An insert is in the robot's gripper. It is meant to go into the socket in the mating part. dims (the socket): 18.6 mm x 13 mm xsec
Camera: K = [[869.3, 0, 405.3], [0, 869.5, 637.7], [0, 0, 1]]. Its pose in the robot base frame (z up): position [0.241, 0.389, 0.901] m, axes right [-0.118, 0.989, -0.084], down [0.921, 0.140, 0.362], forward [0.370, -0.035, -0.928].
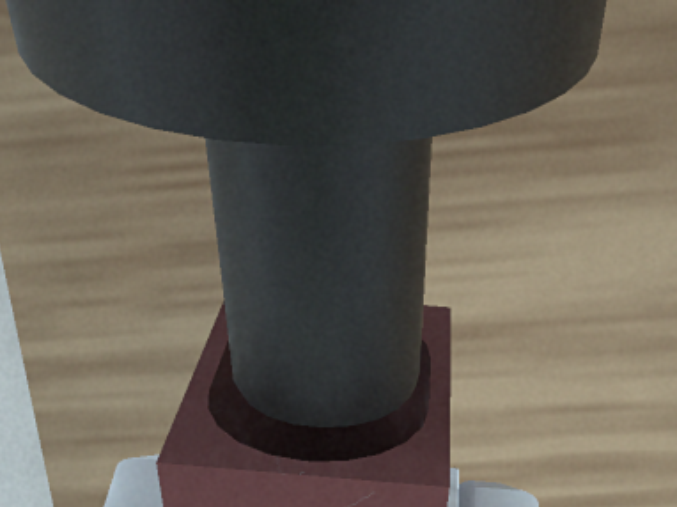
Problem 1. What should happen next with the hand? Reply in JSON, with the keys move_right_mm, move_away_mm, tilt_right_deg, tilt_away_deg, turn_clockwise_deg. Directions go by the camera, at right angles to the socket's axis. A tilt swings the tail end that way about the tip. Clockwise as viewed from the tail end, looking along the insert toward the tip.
{"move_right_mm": -0.3, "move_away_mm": 0.2, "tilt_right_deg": 2, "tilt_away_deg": 0, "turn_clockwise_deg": 3}
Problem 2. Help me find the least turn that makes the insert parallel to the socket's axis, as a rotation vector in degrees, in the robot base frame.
[-1, -1, -2]
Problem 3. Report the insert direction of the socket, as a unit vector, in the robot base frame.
[0.91, 0.00, -0.41]
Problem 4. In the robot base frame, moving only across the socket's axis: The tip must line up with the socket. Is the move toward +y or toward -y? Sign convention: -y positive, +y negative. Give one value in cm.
0.03
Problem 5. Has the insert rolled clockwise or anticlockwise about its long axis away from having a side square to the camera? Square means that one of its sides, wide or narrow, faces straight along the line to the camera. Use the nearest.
clockwise
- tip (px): (329, 355)
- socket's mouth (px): (324, 374)
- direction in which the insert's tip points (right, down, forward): [-0.04, 0.69, 0.72]
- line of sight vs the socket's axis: 61 deg
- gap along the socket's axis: 0.13 cm
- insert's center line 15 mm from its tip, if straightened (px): (332, 65)
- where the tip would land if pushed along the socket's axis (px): (329, 375)
